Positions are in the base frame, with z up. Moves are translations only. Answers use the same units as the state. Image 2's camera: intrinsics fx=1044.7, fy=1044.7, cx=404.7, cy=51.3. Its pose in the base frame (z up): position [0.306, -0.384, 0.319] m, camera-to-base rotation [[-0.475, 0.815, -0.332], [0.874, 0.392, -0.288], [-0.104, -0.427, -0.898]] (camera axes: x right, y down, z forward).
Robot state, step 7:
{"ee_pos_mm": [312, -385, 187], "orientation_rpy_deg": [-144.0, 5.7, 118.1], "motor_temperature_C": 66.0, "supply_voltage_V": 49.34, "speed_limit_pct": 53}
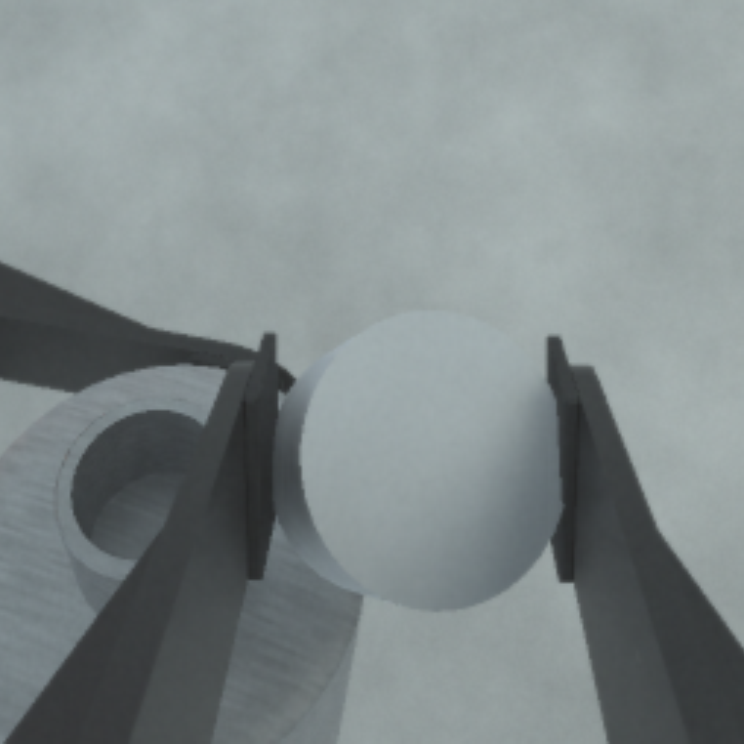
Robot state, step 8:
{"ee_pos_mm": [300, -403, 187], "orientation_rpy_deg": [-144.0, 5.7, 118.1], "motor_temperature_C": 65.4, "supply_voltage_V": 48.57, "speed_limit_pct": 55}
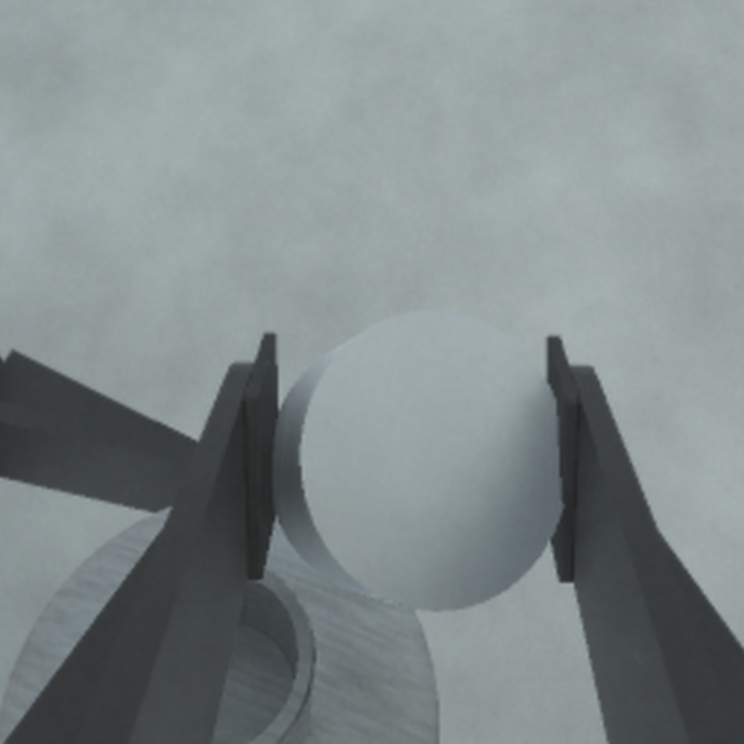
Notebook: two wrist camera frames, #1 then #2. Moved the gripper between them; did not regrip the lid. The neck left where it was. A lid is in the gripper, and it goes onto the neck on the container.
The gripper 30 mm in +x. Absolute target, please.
[330, -403, 187]

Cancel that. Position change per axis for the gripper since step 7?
[-12, -18, 0]

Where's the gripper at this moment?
[300, -403, 187]
